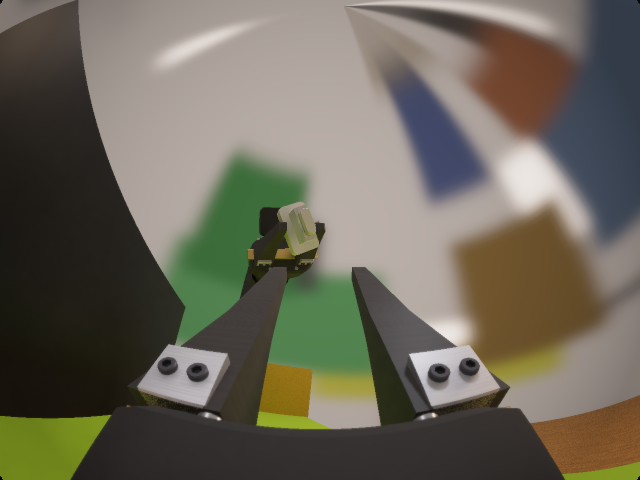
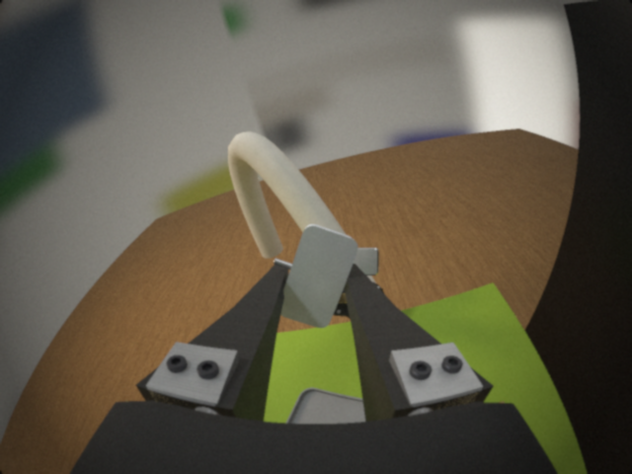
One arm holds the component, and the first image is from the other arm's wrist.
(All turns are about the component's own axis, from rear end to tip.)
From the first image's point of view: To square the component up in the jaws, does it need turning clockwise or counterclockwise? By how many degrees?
clockwise, 19°

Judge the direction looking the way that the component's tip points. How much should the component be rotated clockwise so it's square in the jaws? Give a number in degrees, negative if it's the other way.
-19

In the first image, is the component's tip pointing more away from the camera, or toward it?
toward
